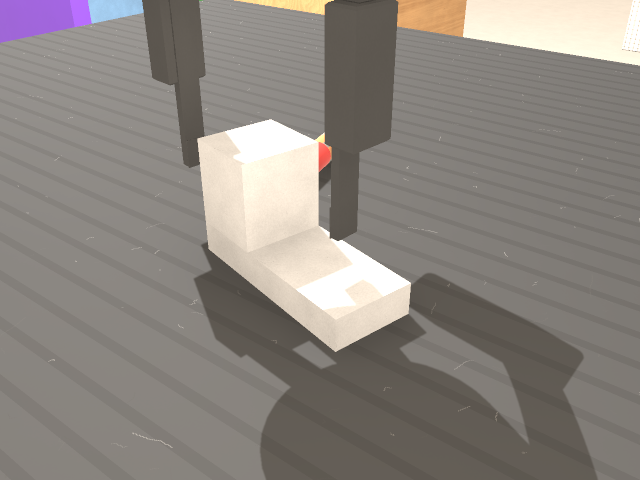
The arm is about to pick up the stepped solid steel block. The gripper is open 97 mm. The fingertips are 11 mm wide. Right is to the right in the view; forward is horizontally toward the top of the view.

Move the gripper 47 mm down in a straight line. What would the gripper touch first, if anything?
The stepped solid steel block
